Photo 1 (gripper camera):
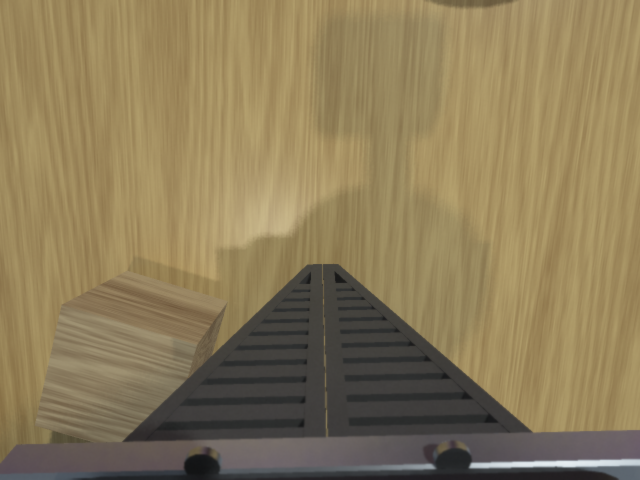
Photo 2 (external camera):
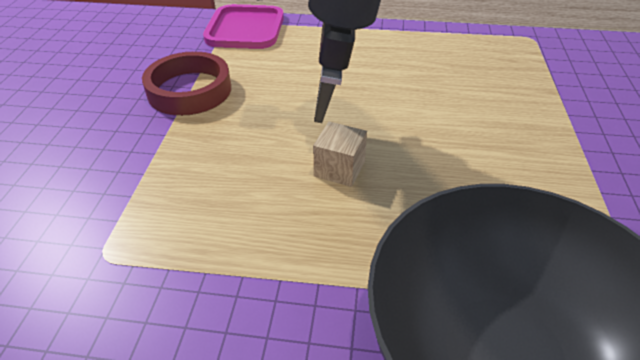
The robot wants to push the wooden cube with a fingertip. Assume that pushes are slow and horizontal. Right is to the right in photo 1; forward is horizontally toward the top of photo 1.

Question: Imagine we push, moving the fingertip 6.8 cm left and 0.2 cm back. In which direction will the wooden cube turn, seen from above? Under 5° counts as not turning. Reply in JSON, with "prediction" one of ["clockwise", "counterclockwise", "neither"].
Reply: {"prediction": "counterclockwise"}

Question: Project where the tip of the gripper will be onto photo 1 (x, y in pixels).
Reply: [116, 282]

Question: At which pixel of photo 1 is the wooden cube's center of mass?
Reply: [143, 355]

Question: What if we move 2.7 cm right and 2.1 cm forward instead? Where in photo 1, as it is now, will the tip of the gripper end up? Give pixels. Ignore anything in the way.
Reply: [407, 214]
